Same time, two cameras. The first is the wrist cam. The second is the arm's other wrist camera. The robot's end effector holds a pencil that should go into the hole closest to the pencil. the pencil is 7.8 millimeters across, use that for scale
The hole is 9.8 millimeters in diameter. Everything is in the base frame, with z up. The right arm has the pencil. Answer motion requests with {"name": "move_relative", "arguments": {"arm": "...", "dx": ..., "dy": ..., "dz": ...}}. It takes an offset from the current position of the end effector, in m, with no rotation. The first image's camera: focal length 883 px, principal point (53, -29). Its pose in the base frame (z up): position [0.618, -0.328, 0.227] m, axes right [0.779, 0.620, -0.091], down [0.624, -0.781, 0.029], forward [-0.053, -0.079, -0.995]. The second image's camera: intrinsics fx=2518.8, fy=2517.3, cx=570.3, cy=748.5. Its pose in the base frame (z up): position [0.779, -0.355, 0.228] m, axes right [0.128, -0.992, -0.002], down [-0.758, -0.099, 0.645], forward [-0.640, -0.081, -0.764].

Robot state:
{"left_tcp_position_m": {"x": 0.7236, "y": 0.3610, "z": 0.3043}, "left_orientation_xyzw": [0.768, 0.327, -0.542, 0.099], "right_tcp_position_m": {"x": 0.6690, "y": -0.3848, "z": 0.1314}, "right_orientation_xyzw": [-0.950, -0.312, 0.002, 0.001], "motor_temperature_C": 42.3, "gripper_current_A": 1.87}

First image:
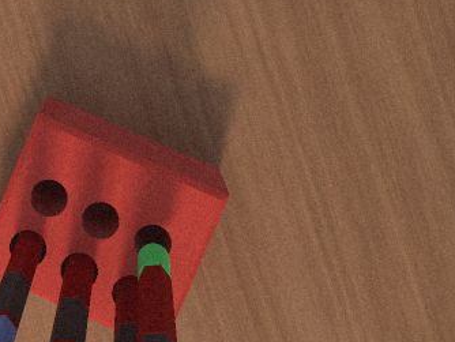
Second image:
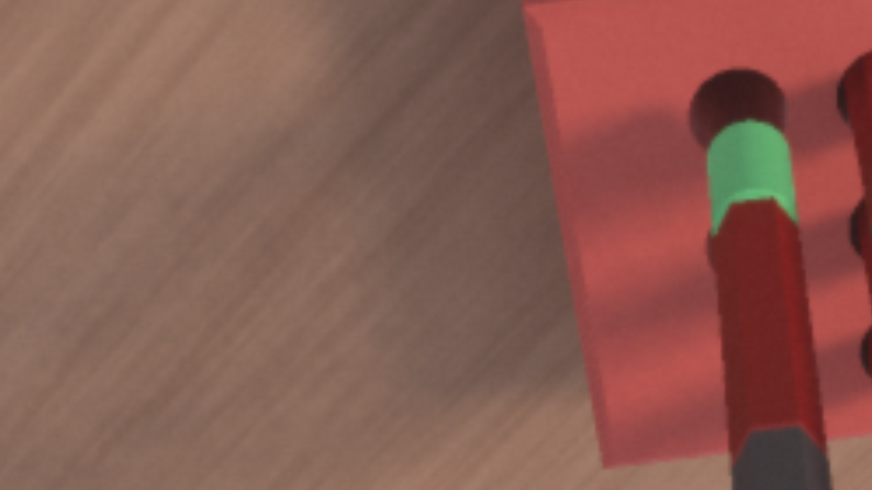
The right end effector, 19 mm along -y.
{"name": "move_relative", "arguments": {"arm": "right", "dx": 0.0000, "dy": -0.0190, "dz": 0.0000}}

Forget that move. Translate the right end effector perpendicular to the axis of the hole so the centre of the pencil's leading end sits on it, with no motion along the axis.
{"name": "move_relative", "arguments": {"arm": "right", "dx": -0.0004, "dy": 0.0004, "dz": 0.0000}}
